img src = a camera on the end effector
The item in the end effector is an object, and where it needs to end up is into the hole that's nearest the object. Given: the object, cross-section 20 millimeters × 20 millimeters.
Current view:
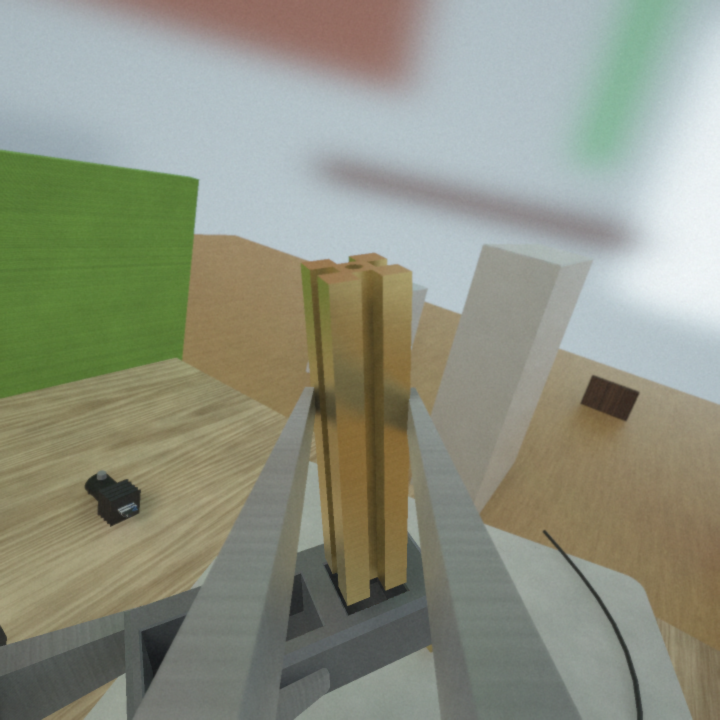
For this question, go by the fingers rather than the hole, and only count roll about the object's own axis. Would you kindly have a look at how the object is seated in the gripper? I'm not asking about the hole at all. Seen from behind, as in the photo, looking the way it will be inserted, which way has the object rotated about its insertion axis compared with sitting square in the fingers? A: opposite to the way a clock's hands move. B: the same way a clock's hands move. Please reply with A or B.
A
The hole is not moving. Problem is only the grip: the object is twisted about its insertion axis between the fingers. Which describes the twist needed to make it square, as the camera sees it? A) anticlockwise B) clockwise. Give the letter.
B
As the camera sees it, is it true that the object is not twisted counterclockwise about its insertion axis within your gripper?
No
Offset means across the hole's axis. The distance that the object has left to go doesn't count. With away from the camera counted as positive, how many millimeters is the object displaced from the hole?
-5.2 mm
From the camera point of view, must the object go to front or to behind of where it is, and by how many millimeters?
To behind, 5.2 mm
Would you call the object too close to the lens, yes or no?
Yes
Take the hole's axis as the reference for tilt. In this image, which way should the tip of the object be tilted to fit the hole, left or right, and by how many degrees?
Left, 2 degrees
